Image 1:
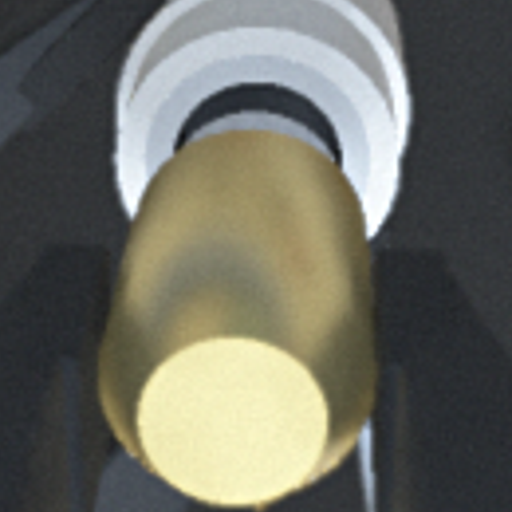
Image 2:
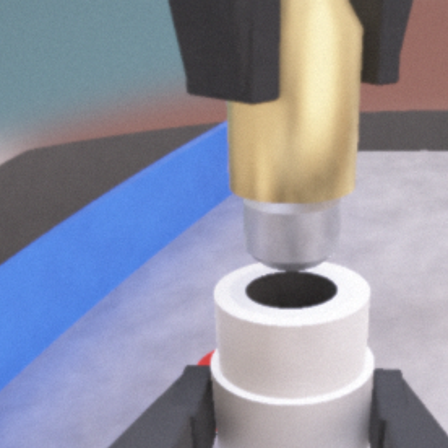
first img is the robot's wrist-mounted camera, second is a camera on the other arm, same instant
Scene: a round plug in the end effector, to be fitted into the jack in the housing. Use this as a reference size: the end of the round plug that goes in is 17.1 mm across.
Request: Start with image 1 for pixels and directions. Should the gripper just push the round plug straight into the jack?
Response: Yes. It's lined up and straight, so slide it straight in.
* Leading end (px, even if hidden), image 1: (255, 184)
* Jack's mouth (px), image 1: (257, 162)
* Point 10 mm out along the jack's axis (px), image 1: (253, 198)
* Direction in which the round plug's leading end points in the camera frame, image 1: [-0.05, -0.54, 0.84]
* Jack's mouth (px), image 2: (291, 289)
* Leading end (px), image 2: (292, 258)
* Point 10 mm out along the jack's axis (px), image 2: (291, 238)
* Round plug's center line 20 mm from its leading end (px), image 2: (292, 151)
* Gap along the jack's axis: 6 mm
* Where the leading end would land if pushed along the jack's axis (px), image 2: (292, 289)
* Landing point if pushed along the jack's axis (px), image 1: (257, 162)
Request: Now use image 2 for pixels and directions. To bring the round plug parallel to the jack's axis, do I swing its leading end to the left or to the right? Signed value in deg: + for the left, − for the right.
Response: 0
